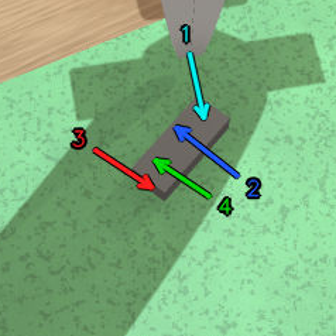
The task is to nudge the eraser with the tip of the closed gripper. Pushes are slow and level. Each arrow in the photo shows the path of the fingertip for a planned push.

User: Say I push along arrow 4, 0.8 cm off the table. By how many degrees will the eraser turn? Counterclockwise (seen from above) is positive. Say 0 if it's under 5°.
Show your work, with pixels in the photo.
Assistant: The push goes from (209, 196) to (155, 160).
In the photo, it goes mostly left.
The center of mass is at (181, 147).
The push's line passes below the center of mass.
Pushing left, below the center of mass, turns it clockwise.
Answer: -35
